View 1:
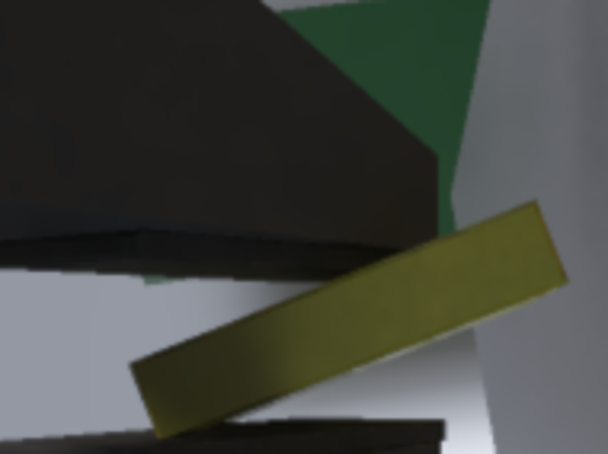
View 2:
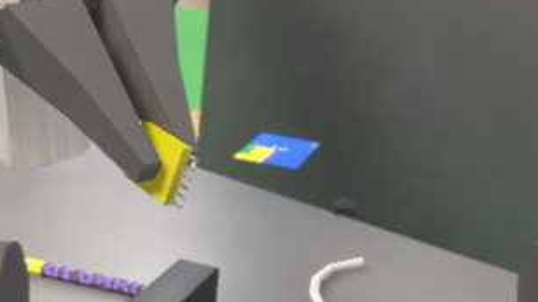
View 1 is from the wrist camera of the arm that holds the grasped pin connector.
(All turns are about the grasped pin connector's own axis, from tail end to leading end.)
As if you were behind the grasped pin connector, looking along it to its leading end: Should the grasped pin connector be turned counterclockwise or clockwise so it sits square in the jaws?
clockwise

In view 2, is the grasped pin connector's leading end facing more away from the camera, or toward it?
toward

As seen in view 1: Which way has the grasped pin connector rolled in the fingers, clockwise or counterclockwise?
counterclockwise
